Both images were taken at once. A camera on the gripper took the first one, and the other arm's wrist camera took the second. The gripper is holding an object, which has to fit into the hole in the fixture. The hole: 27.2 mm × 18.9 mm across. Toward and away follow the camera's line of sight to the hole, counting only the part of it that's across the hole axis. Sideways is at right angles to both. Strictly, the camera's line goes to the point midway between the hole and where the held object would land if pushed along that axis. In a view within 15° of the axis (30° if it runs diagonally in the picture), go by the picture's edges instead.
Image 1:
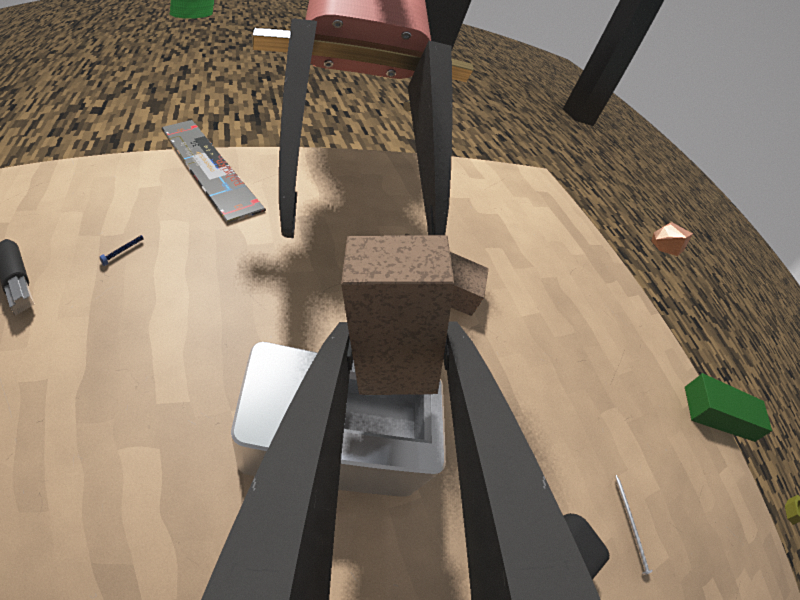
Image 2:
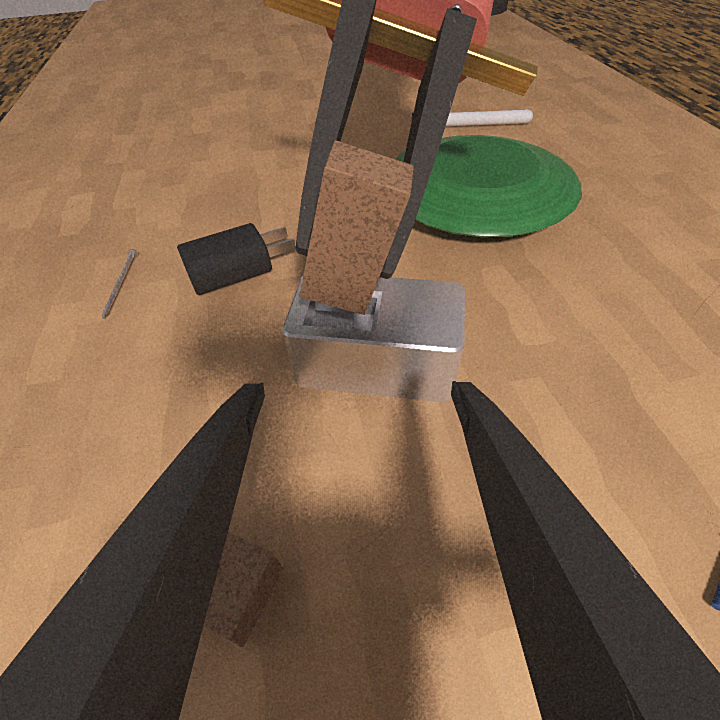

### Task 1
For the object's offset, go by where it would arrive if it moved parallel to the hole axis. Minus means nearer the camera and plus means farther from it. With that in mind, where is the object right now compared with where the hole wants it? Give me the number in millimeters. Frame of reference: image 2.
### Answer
-5.5 mm
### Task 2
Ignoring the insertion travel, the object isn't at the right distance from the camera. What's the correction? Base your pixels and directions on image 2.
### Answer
Move it farther from the camera.
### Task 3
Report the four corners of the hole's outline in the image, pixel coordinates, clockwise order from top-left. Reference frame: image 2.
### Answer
[312, 289], [377, 294], [370, 327], [301, 321]
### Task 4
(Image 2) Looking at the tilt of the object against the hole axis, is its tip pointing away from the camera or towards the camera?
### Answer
away
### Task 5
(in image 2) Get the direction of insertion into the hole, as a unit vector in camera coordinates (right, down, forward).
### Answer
[0.04, 0.64, 0.77]
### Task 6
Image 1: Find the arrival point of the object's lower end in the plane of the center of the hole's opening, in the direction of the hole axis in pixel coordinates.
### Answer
[387, 392]
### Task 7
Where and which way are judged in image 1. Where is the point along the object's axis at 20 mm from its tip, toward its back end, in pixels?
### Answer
[398, 336]
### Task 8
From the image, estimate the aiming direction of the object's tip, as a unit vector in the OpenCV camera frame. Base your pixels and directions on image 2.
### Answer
[-0.24, 0.58, 0.77]
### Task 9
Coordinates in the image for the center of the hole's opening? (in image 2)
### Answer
[340, 307]
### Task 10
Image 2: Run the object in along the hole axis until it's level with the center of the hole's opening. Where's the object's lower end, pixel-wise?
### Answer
[338, 317]
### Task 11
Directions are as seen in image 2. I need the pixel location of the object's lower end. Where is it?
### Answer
[335, 292]
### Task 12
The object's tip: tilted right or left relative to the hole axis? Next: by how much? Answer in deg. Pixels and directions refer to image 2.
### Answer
16.0 degrees left
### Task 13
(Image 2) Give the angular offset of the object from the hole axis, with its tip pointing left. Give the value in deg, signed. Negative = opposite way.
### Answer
16.0
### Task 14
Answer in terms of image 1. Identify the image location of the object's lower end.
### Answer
[398, 373]
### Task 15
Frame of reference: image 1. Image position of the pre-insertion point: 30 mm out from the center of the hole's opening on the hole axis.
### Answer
[416, 361]
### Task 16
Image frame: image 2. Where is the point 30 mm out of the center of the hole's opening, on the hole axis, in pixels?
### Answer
[334, 244]
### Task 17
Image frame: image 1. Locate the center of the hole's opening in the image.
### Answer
[387, 406]
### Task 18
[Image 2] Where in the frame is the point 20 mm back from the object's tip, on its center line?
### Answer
[347, 249]
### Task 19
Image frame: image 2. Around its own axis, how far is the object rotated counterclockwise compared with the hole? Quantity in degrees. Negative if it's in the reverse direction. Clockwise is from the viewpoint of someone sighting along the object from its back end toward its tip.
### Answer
1.5
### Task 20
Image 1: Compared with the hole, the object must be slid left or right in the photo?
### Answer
Right
